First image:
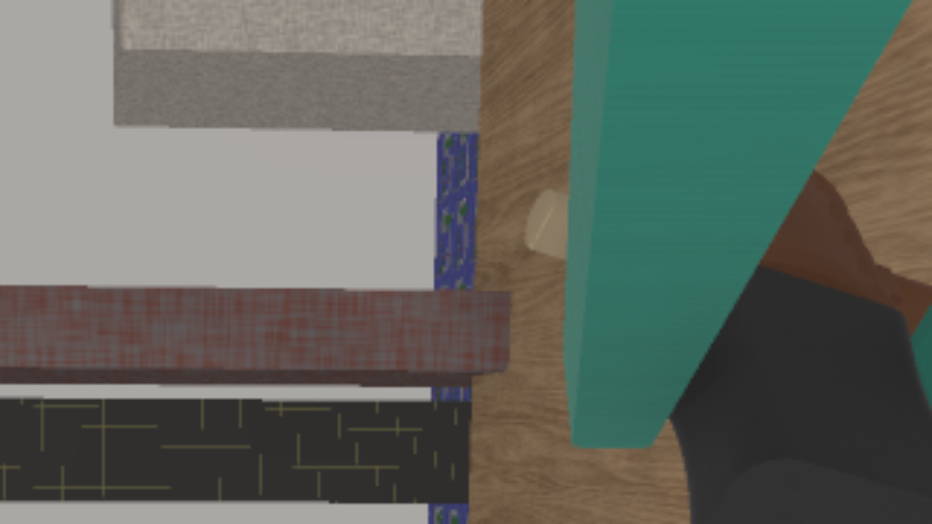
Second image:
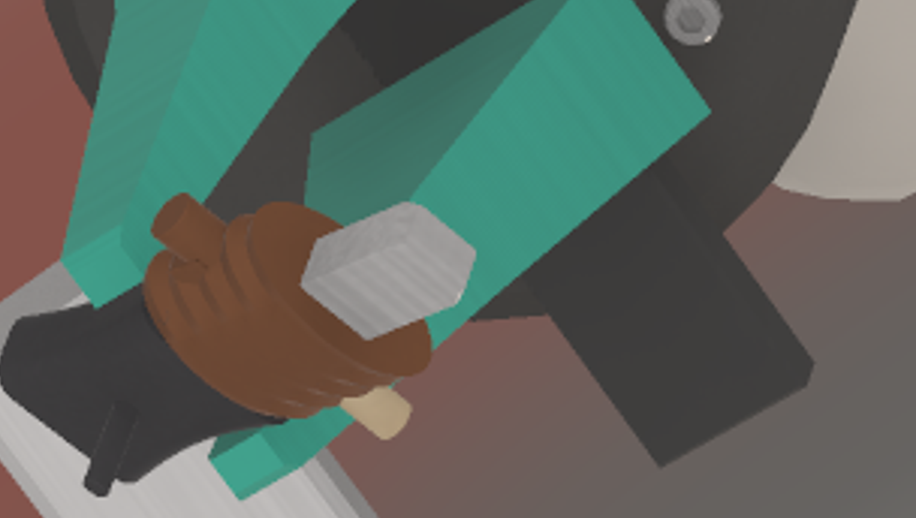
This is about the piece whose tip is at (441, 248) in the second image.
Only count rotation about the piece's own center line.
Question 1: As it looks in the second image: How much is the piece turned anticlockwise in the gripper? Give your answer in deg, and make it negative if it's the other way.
+19
